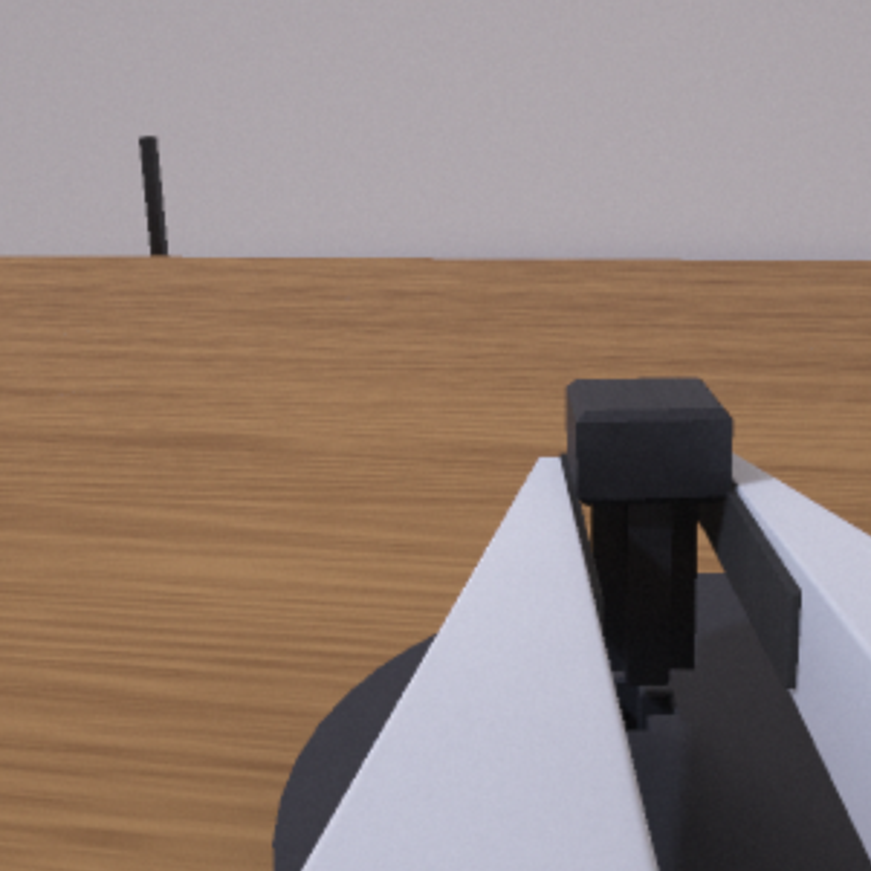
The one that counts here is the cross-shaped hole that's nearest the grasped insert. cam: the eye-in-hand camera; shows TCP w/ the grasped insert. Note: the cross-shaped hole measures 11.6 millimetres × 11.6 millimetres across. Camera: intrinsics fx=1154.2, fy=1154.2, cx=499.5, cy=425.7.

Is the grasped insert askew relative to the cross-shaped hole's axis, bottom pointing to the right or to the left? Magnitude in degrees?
0°
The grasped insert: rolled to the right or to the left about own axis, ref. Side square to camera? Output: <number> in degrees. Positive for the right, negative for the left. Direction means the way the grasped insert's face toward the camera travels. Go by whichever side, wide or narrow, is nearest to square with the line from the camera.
8
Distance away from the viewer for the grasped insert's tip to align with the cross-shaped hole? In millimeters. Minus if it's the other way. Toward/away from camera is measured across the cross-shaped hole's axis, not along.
2.2
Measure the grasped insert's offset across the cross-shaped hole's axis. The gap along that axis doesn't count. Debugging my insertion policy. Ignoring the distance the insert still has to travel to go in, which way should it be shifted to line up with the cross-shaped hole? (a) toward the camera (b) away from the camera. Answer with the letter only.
b
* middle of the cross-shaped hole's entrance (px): (623, 703)
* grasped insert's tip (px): (641, 661)
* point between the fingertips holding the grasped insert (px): (634, 487)
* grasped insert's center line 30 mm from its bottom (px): (644, 407)
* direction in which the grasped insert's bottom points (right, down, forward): [0.02, 0.96, 0.26]
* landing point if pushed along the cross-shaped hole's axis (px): (640, 713)
